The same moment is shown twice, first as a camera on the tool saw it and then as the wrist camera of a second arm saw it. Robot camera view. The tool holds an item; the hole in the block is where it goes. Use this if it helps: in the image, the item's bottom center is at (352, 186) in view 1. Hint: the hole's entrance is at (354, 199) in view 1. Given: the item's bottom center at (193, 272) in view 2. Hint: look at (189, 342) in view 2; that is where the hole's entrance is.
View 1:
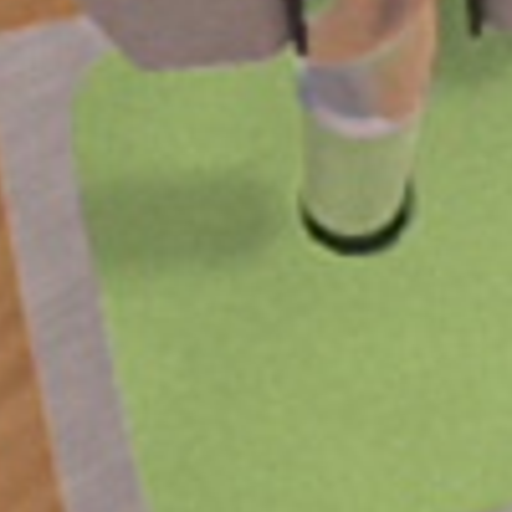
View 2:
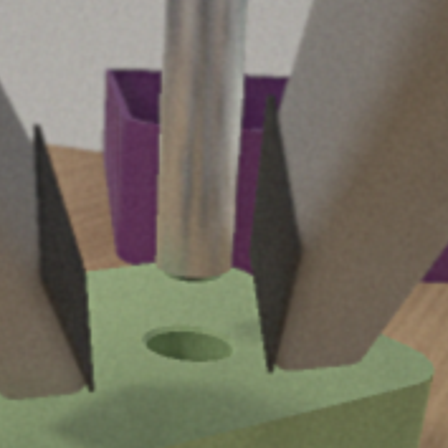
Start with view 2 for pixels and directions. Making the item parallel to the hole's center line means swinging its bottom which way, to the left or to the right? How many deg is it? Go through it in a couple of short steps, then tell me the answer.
Bottom at (193, 272)
20 mm back along its center line: (200, 116)
If it were straight, that would be at (206, 116)
The difference has a component of 5.8 px to the left
At about 8.22 px/mm, that's 5.8 / 8.22 = 0.7 mm
Its top leans asin(0.7 / 20) = 2° that way, so its bottom points to the right
=> 2° left
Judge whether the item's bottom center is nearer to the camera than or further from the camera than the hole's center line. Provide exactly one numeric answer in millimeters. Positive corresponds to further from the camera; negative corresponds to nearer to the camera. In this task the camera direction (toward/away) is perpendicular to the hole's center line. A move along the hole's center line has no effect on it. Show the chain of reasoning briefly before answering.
Bottom at (193, 272), hole at (189, 342)
Gap along the axis ≈ 9.5 mm
Pushed straight in, it lands at (187, 340)
Its miss has a component of 1.9 px further from the camera
Scale that way ≈ 2.73 px/mm
Offset = 1.9 / 2.73 = 0.7 mm
=> 0.7
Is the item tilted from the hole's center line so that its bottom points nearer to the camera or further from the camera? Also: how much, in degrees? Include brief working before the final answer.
If it were straight, the item would be seen about 73° from end-on
It's seen about 72° from end-on
Its top leans 73 - 72 = 1° nearer to the camera, so its bottom points further from the camera
=> 1° further
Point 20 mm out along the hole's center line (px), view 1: (349, 153)
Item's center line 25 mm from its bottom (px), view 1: (357, 120)
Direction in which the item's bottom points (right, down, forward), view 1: [0.03, 0.35, 0.93]
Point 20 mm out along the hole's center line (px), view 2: (202, 194)
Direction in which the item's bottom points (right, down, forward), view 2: [-0.01, 0.93, 0.37]
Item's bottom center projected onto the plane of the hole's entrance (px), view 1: (355, 207)
